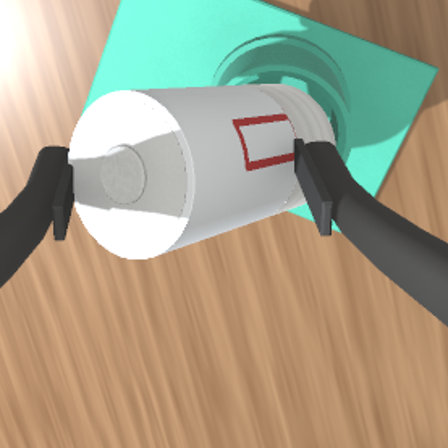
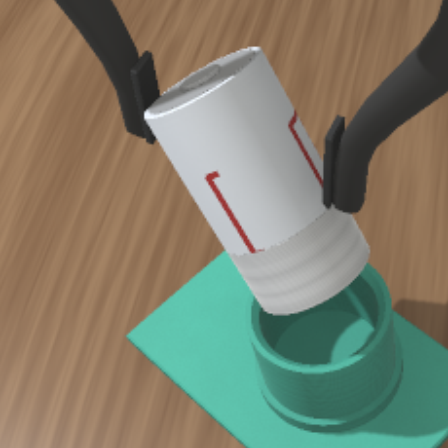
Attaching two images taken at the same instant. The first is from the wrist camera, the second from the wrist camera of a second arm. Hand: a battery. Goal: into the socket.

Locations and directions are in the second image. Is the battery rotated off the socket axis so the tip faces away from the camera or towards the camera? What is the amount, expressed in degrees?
Towards, 27°
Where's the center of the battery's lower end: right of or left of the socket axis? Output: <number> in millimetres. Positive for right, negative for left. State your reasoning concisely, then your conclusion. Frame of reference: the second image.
Tip at (315, 276), socket at (317, 308)
Gap along the axis ≈ 13.2 mm
Pushed straight in, it lands at (320, 303)
Its miss has a component of 3.9 px right
Scale that way ≈ 3.58 px/mm
Offset = 3.9 / 3.58 = 1.1 mm
Answer: 1.1
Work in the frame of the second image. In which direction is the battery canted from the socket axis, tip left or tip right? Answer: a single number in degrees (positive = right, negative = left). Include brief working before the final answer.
Tip at (315, 276)
50 mm back along its center line: (222, 118)
If it were straight, that would be at (289, 145)
The difference has a component of 62.4 px left
At about 4.25 px/mm, that's 62.4 / 4.25 = 14.7 mm
Its tail end leans asin(14.7 / 50) = 17° that way, so its tip points right
Answer: 17
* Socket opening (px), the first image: (277, 135)
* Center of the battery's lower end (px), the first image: (278, 145)
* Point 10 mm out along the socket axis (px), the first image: (277, 147)
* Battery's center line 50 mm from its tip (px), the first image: (160, 167)
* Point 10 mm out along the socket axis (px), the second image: (313, 288)
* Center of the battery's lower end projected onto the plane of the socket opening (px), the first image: (278, 128)
